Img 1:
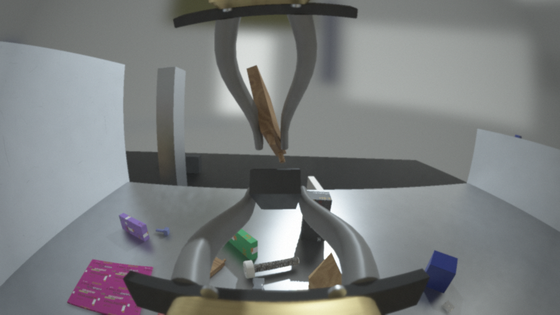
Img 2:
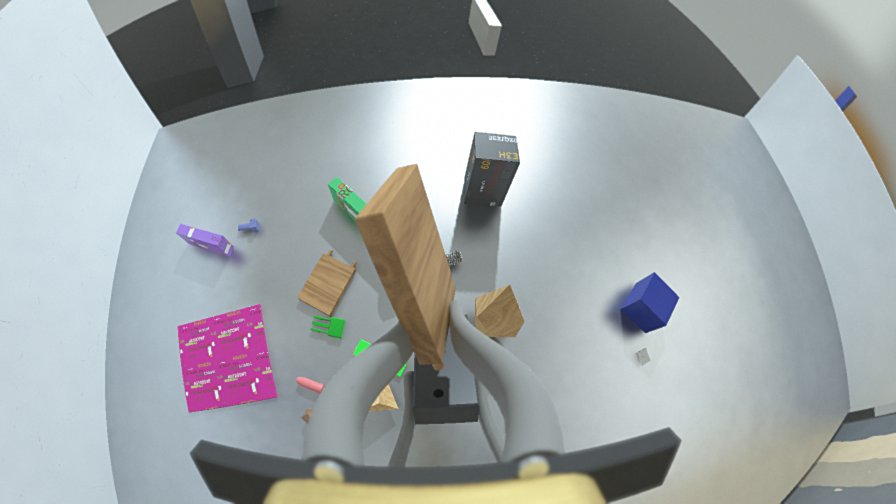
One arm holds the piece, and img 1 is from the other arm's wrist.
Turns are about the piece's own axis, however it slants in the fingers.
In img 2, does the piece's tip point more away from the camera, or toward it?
Away

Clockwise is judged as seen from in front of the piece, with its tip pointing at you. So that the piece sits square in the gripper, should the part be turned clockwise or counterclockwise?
Clockwise

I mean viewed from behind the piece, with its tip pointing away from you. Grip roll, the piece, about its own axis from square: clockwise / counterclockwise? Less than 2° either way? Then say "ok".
Clockwise
